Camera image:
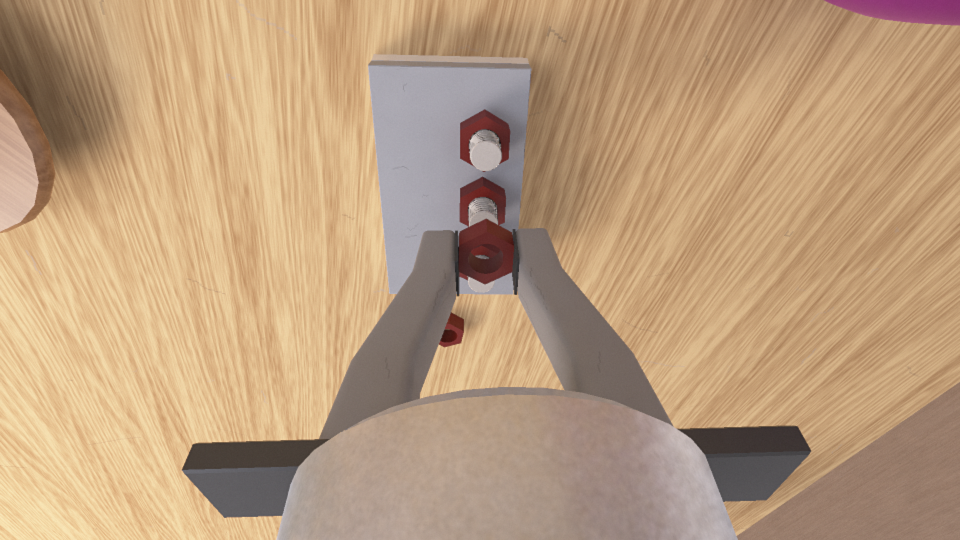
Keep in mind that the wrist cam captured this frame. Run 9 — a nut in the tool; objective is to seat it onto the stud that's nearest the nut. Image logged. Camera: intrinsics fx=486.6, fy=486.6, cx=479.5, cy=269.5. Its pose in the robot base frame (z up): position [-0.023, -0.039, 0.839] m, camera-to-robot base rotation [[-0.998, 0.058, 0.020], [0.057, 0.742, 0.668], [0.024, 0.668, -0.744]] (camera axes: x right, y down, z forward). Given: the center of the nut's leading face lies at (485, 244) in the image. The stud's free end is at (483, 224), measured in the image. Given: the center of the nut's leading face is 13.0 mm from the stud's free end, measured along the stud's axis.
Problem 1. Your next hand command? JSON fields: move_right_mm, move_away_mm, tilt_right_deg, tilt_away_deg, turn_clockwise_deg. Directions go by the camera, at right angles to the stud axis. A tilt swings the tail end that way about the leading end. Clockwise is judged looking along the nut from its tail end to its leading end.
{"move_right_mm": 0.0, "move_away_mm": -0.1, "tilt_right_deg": 0, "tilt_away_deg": 0, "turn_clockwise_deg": 0}
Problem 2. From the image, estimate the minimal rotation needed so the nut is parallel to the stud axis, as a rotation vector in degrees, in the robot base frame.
[0, 0, 0]
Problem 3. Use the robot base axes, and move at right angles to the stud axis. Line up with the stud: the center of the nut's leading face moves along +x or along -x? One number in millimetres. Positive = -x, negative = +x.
0.0
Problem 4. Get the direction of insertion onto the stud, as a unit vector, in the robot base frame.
[0.01, 0.14, -0.99]
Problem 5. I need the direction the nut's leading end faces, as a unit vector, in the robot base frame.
[0.01, 0.14, -0.99]
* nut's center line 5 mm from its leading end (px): (485, 252)
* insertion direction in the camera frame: [-0.03, -0.55, 0.83]
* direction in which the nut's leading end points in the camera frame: [-0.03, -0.55, 0.83]
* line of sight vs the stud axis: 28°
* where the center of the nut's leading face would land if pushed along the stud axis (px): (483, 224)
